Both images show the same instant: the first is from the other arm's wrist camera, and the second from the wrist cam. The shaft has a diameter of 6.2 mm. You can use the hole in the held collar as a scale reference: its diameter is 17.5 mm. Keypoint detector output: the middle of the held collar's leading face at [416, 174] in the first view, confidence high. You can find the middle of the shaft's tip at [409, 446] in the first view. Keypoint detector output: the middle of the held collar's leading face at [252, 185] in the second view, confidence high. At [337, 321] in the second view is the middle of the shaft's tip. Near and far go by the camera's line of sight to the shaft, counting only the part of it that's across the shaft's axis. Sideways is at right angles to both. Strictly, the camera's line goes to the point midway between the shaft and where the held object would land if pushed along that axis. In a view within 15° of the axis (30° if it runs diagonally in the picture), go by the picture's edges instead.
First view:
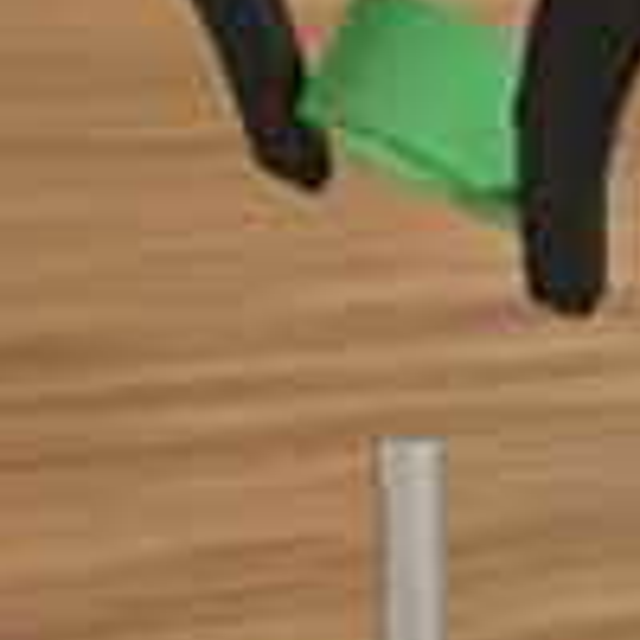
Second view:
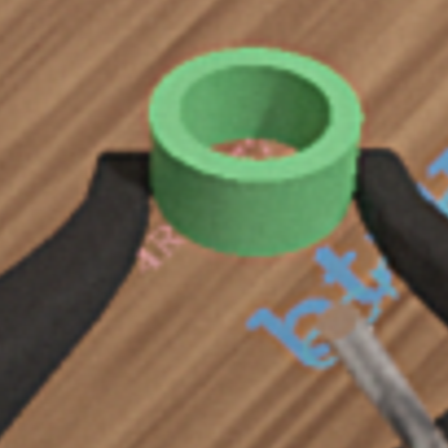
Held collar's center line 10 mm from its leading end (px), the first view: [465, 71]
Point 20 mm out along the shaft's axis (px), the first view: [406, 225]
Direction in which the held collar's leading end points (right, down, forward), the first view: [-0.44, 0.88, 0.16]
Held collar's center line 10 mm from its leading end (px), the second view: [255, 122]
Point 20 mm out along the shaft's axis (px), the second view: [270, 226]
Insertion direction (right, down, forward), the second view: [0.46, 0.70, 0.55]
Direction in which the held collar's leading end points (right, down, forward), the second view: [-0.03, 0.78, 0.63]
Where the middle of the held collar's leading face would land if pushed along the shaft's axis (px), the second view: [338, 308]
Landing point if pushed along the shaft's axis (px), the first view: [420, 449]

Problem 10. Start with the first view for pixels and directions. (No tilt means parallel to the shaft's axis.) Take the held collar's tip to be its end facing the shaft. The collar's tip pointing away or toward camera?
away

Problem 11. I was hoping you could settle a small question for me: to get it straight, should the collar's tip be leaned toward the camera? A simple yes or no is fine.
Yes
